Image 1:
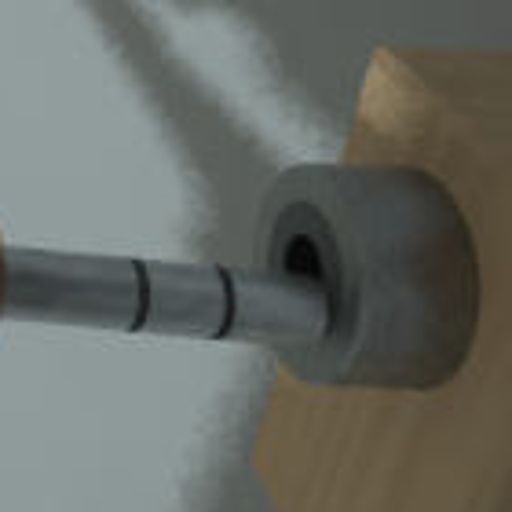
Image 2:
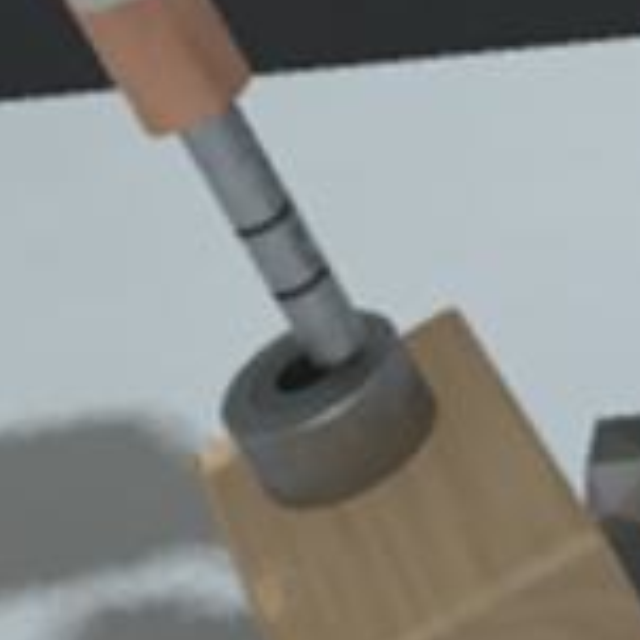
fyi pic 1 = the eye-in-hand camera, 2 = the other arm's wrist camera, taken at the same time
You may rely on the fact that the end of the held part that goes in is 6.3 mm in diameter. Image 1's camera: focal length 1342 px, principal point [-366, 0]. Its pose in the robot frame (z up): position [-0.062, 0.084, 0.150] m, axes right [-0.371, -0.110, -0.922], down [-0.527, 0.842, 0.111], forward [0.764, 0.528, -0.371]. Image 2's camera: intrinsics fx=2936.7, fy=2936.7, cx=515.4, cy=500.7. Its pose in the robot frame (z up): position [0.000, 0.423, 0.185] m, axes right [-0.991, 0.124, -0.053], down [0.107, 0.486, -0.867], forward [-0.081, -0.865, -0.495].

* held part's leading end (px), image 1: [317, 312]
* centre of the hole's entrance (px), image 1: [302, 272]
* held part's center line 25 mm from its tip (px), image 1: [38, 285]
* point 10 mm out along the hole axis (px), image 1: [193, 267]
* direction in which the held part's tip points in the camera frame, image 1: [0.99, 0.11, 0.05]
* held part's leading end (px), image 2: [343, 353]
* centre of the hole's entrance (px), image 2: [306, 370]
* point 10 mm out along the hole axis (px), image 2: [259, 293]
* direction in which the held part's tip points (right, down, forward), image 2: [0.43, 0.76, 0.48]
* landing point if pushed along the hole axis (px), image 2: [344, 356]
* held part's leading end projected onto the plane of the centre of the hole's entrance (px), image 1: [320, 312]
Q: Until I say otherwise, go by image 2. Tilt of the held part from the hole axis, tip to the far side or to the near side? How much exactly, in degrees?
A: near side, 3.9 deg
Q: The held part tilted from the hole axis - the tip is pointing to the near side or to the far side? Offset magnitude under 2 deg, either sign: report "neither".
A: near side
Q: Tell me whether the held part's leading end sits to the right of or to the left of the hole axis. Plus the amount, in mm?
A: right, 4.1 mm
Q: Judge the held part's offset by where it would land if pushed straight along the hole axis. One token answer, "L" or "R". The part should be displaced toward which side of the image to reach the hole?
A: L
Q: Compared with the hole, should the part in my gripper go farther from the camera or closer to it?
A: It should go farther from the camera.
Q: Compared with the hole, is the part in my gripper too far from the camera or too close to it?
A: It's too close to the camera.
